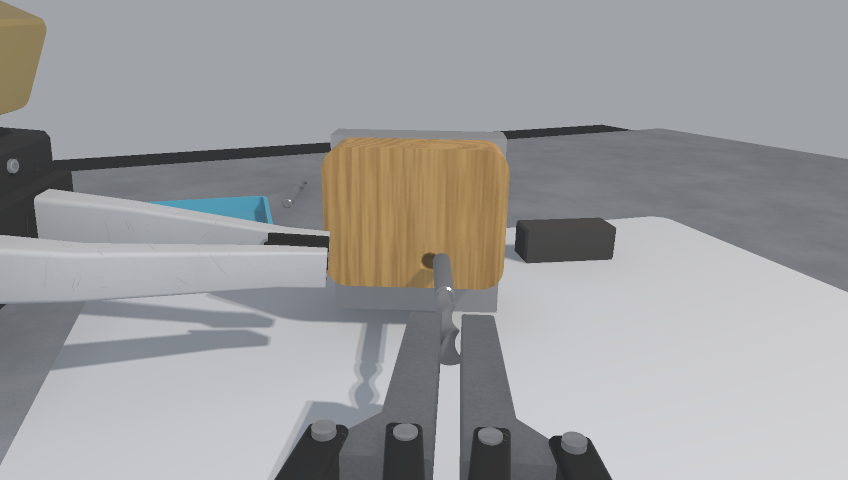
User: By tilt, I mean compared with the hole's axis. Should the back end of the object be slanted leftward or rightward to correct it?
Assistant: It should be slanted leftward.
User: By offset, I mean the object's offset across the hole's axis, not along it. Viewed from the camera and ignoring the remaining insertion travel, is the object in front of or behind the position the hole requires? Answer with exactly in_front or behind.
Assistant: in_front
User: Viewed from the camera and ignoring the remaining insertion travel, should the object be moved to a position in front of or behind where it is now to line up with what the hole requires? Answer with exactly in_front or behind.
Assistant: behind
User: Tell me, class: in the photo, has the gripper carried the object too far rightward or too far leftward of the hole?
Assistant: It has carried it too far rightward.
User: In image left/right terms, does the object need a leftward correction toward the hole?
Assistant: Yes
